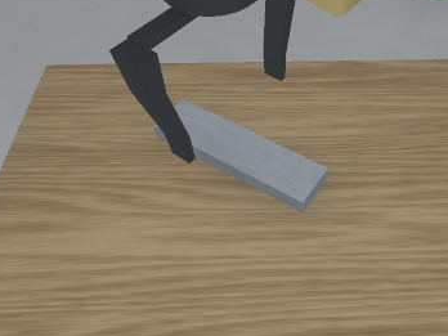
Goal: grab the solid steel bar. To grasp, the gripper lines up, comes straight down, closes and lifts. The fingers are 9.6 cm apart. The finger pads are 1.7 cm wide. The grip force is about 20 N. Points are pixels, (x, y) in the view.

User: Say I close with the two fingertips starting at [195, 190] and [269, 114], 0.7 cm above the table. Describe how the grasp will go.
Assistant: It's held firmly, and lifts cleanly.
